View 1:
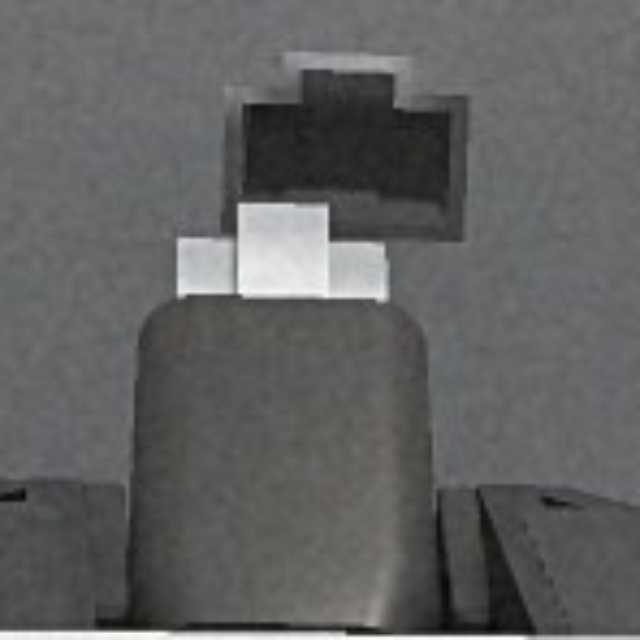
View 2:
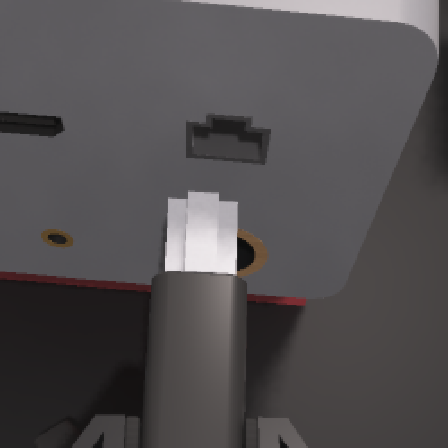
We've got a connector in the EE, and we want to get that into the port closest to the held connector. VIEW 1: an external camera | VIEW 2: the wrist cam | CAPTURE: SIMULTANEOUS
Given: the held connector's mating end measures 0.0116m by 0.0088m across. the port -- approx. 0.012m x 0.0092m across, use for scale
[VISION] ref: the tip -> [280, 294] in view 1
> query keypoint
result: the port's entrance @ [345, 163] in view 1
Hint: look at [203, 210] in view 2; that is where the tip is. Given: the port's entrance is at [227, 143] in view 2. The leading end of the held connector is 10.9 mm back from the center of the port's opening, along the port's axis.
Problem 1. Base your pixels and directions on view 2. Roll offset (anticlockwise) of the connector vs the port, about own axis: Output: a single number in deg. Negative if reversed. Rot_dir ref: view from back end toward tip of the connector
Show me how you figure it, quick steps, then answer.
Across its tip, its midline runs from [169, 208] to [236, 212]
Matched to the port, that would run from [169, 208] to [236, 212]
So it's rolled about 0°
Answer: 0
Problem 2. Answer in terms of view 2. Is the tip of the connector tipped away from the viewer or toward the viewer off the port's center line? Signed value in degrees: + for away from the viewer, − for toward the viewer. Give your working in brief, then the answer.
If it were straight, the connector would be seen about 56° from end-on
It's seen about 56° from end-on
Its back end leans 56 - 56 = 0°
Answer: 0
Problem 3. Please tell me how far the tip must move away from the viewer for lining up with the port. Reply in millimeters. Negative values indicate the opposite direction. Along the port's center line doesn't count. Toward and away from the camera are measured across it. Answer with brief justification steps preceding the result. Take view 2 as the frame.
View 2: tip at [203, 210], port at [227, 143]
View 1: tip at [280, 294], port at [345, 163]
Let g be the gap along the axis, d the offset away from view 2's camera, and s the offset to the right in view 2
s ≈ -3.1 mm
In view 2 it looks 10.9 mm out along the axis: 0.78 g + 0.62 d + 0.01 s = 10.9
In view 1 it looks 7.6 mm out along the axis: 0.36 g + 0.93 d - 0.03 s = 7.6
Solving: g = 11.0 mm, d = 3.8 mm
Answer: -3.8
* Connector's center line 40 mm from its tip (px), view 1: [280, 582]
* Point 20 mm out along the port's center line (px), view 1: [333, 294]
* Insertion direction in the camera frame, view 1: [0.03, -0.29, 0.96]
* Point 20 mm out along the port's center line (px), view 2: [218, 247]
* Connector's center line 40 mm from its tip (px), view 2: [192, 432]
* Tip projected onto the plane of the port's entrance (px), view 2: [208, 156]
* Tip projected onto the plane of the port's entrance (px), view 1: [287, 223]
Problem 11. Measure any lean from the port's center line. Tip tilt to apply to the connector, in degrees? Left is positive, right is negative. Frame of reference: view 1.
-2°
